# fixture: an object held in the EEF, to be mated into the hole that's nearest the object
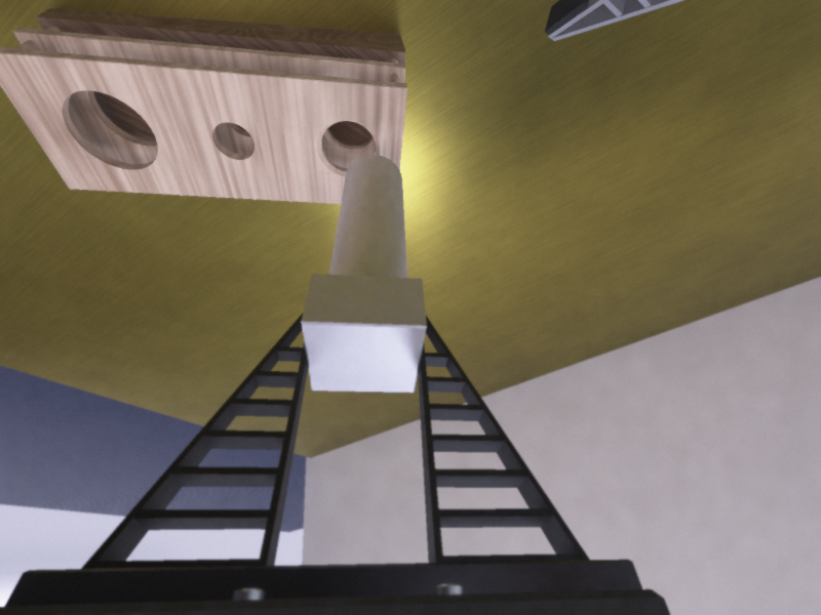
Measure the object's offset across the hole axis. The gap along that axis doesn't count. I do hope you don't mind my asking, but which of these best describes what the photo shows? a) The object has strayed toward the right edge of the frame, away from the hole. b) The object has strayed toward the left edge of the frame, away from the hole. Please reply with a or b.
a

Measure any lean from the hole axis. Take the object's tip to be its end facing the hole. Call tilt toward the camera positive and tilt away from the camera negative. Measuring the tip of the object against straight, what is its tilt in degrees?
-5°

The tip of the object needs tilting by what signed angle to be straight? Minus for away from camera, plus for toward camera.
+5°

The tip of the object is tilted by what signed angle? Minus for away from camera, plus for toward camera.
-5°
